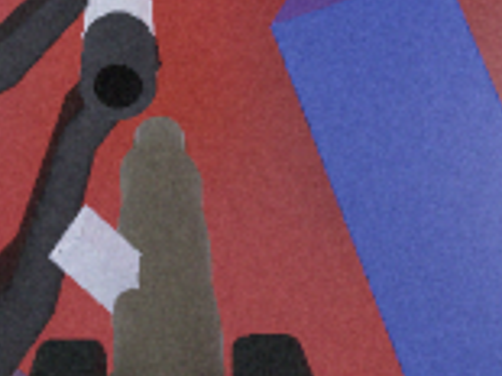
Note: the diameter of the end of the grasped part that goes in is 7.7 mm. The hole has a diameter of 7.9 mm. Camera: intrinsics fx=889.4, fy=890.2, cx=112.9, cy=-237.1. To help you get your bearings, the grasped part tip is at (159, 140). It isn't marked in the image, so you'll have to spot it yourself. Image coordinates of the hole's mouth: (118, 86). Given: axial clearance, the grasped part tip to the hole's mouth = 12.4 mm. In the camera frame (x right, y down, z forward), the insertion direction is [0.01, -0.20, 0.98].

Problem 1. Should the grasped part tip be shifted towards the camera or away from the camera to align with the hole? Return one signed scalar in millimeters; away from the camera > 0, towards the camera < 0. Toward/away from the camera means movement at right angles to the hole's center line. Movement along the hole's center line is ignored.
-1
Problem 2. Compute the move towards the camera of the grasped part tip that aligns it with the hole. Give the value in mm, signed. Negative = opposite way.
1
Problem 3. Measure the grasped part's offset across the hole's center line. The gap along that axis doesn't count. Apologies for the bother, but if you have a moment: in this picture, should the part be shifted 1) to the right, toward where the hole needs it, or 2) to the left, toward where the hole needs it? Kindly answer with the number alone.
2
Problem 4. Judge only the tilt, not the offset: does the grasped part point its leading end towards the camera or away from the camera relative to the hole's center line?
Away
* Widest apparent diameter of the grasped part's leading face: 52 px
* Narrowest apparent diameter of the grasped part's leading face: 51 px
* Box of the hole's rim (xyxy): [93, 64, 142, 108]
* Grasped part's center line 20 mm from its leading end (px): (162, 211)
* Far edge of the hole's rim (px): (118, 108)
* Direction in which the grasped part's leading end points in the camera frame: [0.03, -0.02, 1.00]
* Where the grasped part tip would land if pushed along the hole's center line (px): (156, 93)
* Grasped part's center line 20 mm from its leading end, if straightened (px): (165, 238)
